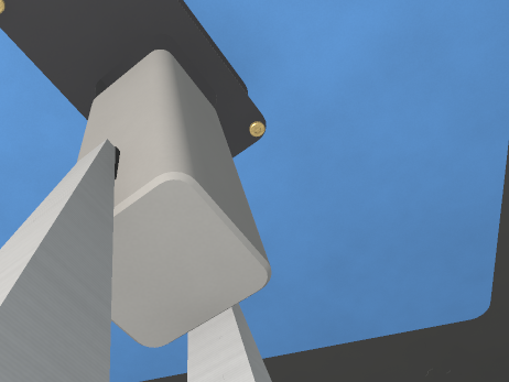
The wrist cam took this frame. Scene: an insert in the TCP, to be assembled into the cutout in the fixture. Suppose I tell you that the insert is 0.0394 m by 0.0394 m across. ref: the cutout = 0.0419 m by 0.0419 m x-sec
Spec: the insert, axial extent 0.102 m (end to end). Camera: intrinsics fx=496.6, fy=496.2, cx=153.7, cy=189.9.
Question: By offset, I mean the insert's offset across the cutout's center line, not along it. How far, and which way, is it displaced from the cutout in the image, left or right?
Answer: 1.0 mm left
